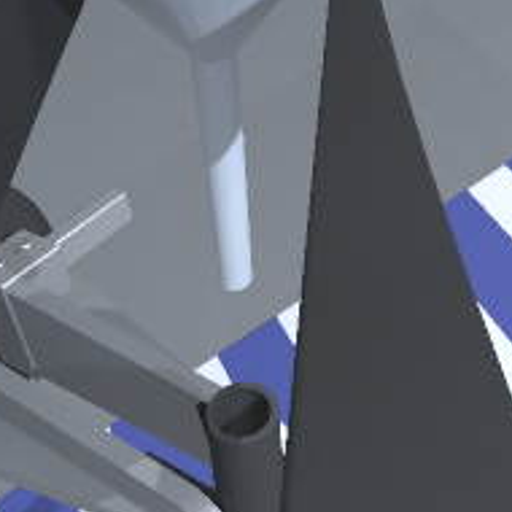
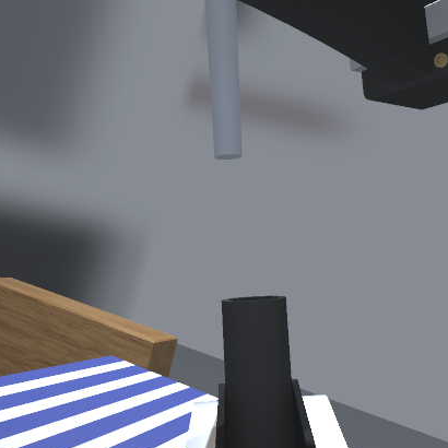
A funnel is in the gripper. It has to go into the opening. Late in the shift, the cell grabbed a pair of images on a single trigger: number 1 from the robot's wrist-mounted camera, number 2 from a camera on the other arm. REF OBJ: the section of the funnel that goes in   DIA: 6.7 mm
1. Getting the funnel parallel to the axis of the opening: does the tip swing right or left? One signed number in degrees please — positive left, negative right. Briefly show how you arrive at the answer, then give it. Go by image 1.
Tip at (234, 277)
30 mm back along its center line: (220, 127)
If it were straight, that would be at (220, 127)
The difference has a component of 0.0 px right
At about 7.05 px/mm, that's 0.0 / 7.05 = 0.0 mm
Its rear end leans asin(0.0 / 30) = 0° that way
Answer: 0
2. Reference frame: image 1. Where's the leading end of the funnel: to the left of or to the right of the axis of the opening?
Right
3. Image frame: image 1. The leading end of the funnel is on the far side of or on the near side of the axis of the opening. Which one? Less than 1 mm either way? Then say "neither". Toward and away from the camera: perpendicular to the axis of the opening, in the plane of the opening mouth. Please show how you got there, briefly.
Image 1: tip at (234, 277), opening at (242, 412)
Image 2: tip at (228, 157), opening at (253, 298)
Let g be the gap along the axis, d the offset away from image 1's camera, and s the offset to the right in image 1
s ≈ 0.9 mm
In image 1 it looks 19.6 mm out along the axis: 0.61 g + 0.79 d = 19.6
In image 2 it looks 26.7 mm out along the axis: 1.0 g - 0.05 d + 0.05 s = 26.7
Solving: g = 26.9 mm, d = 4.1 mm
Answer: Far side
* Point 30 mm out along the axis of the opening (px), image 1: (229, 283)
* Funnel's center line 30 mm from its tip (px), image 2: (221, 12)
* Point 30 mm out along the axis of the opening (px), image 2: (244, 143)
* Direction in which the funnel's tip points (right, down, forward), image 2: [0.05, 0.98, -0.19]
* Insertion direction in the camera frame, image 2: [0.05, 0.98, -0.19]
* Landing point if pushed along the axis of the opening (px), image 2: (235, 300)
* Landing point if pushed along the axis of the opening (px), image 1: (245, 391)
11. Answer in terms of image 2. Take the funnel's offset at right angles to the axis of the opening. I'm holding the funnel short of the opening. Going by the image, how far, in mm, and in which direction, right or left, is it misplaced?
3.4 mm, left
